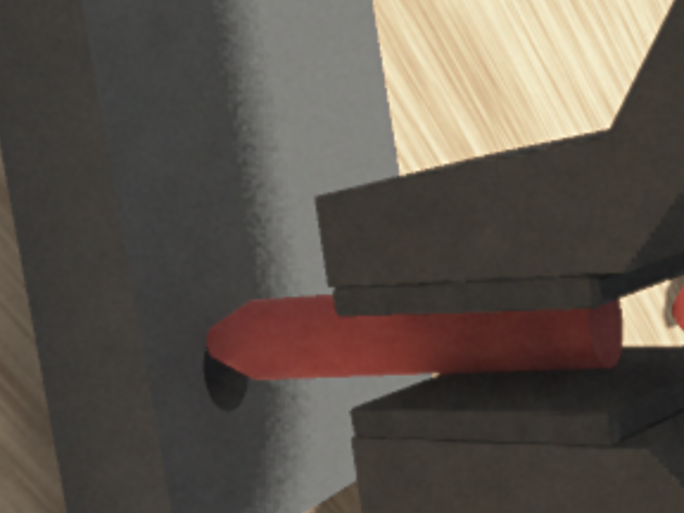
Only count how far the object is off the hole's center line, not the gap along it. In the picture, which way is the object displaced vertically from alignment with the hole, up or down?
Up
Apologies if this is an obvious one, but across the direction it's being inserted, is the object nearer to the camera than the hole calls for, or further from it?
nearer
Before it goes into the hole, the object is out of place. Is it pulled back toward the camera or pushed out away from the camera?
Pulled back
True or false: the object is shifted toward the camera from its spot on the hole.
True
